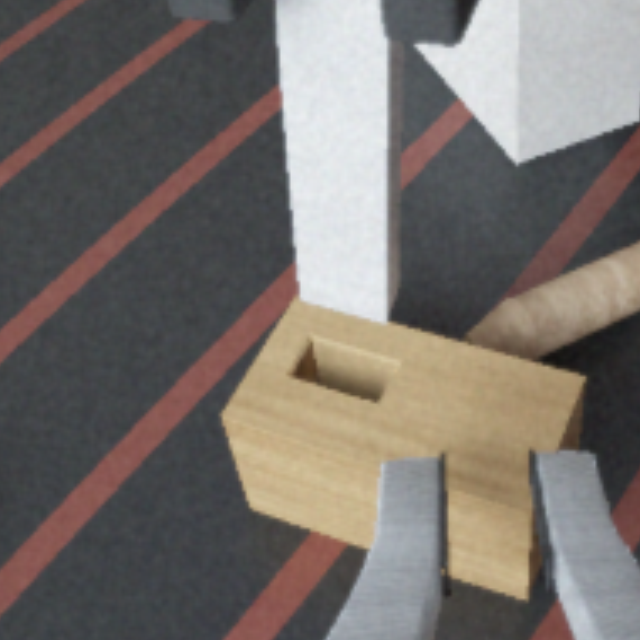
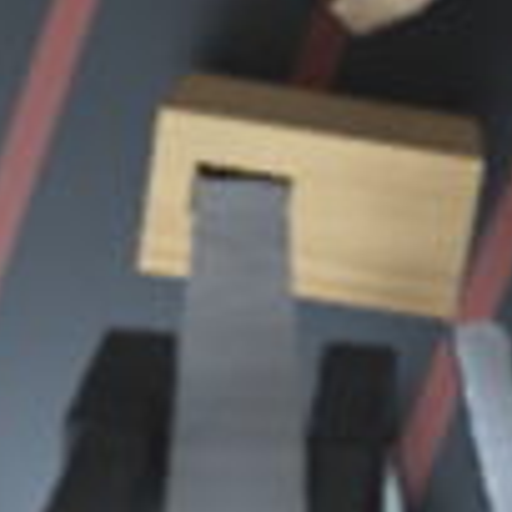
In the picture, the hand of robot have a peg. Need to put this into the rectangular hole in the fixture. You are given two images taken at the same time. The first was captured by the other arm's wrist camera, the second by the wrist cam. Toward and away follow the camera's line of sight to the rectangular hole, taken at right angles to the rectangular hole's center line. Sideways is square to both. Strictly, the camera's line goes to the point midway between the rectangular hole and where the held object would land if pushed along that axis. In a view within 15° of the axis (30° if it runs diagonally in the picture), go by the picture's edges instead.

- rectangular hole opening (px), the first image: [343, 368]
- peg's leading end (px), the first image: [349, 295]
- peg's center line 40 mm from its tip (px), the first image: [342, 73]
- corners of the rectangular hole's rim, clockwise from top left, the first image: [311, 337], [398, 362], [377, 400], [289, 373]
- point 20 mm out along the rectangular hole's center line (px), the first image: [328, 268]
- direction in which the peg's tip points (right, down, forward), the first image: [-0.07, 0.60, 0.79]
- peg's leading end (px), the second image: [241, 200]
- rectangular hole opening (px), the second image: [241, 193]
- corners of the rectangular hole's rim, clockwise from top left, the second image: [196, 160], [294, 176], [286, 225], [189, 209]
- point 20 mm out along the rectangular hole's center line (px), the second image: [224, 238]
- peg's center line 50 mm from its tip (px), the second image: [237, 388]
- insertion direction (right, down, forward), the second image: [-0.03, -0.23, 0.97]
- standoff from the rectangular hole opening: 12 mm
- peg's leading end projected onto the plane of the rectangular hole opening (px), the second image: [250, 174]
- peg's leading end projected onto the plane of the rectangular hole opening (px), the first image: [357, 354]
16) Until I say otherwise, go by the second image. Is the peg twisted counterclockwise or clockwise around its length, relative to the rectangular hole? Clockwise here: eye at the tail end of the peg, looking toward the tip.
counterclockwise
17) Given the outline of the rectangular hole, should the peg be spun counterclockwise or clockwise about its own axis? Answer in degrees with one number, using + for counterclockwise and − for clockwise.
-5
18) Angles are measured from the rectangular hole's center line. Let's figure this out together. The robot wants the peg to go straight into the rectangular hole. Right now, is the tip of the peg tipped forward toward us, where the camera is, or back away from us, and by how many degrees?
Forward toward us, 3 degrees.
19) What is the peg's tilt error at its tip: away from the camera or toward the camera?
The tip is off by 3° toward the camera.
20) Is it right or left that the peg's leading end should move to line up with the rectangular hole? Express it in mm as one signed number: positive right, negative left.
0
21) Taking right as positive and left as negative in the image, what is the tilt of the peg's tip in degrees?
-7°
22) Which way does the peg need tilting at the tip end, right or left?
Right
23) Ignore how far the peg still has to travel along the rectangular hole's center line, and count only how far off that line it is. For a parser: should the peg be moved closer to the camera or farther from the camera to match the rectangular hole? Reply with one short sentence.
It should be moved farther from the camera.
